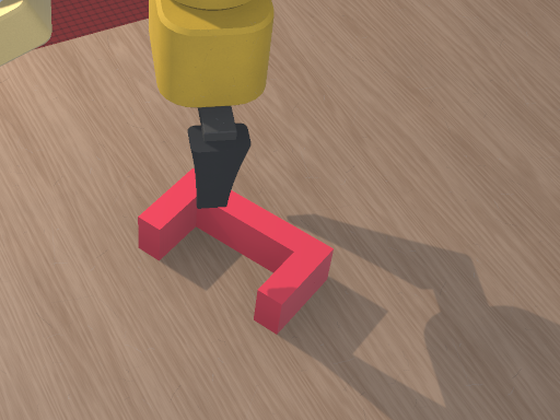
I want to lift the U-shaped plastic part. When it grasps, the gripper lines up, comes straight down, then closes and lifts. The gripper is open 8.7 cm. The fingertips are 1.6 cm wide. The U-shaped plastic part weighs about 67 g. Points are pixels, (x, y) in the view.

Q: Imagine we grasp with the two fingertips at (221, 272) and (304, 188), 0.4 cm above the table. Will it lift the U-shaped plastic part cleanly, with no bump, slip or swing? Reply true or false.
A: true
